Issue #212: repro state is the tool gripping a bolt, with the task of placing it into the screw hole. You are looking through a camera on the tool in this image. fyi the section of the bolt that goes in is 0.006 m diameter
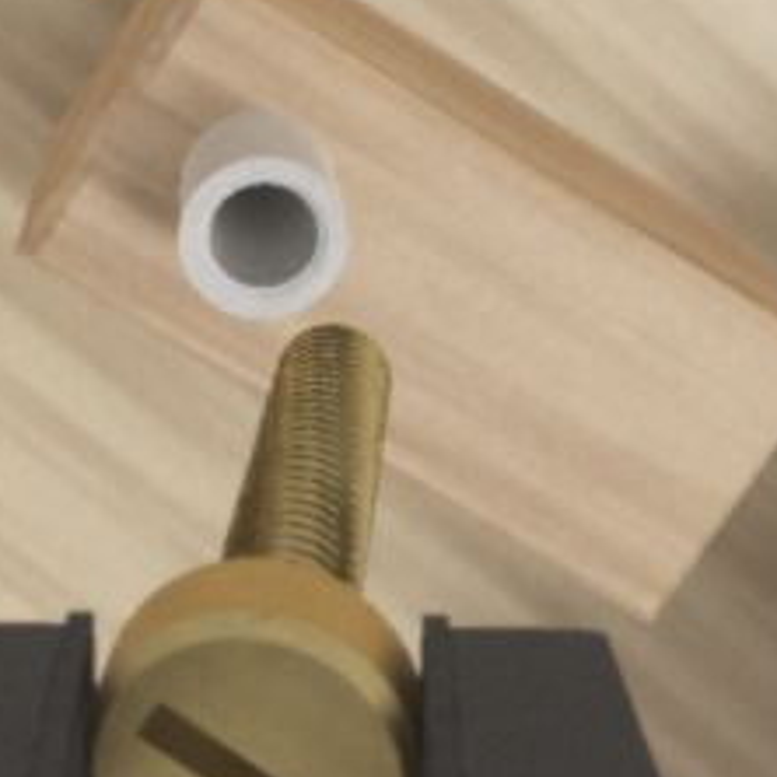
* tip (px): (334, 375)
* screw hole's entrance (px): (263, 239)
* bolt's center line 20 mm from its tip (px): (290, 580)
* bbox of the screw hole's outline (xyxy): [208, 186, 318, 291]
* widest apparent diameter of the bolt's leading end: 113 px
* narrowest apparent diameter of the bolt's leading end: 107 px
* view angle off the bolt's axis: 24 degrees
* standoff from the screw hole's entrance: 19.6 mm

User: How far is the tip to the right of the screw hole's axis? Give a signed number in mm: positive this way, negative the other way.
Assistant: +3.0

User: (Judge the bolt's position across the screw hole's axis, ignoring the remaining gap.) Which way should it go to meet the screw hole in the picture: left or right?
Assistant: Left

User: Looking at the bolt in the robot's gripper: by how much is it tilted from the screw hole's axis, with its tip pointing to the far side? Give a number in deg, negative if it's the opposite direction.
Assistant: +3

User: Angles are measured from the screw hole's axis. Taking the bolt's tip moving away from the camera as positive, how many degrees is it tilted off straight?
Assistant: 3°

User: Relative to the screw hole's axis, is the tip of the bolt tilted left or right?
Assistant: right

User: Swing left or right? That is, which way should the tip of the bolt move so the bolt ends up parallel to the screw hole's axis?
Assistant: left
